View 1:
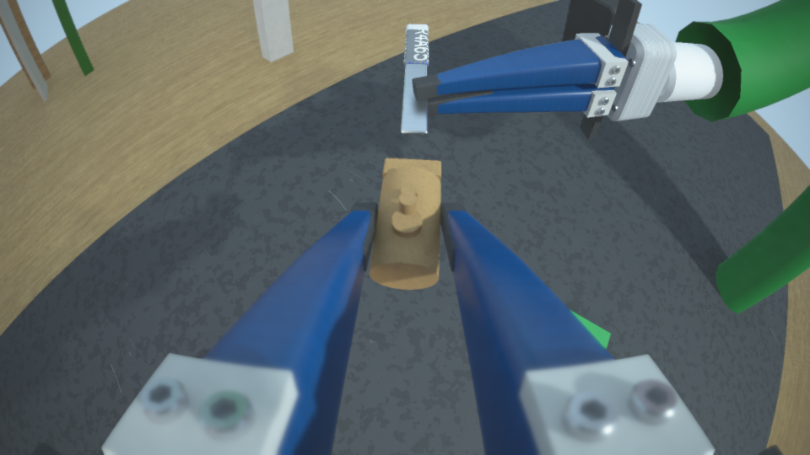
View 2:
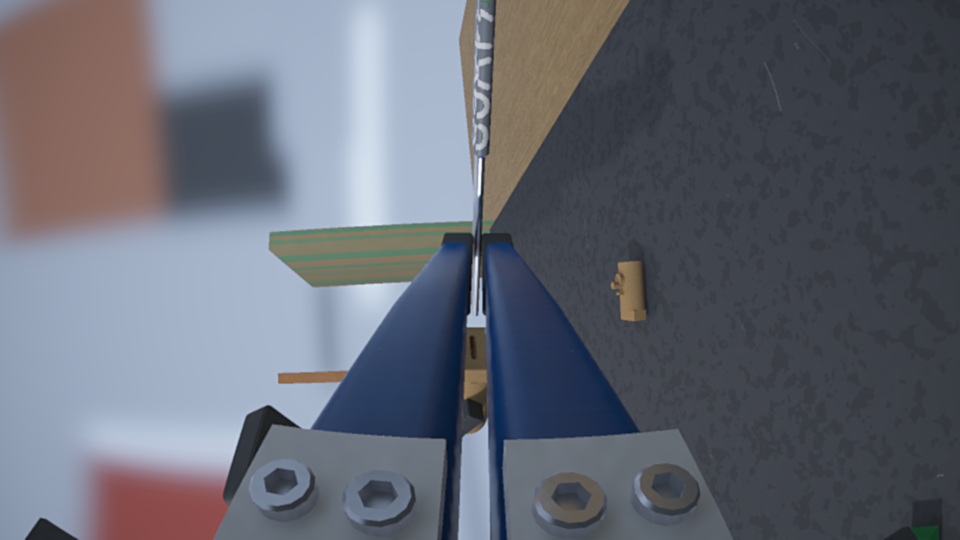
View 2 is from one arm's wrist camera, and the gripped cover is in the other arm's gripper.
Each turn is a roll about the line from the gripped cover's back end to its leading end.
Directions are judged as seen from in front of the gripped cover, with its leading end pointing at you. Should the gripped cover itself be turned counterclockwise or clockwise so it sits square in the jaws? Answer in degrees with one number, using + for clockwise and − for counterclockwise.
0

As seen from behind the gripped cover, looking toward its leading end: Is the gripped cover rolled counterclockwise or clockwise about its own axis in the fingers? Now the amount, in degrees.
0 degrees
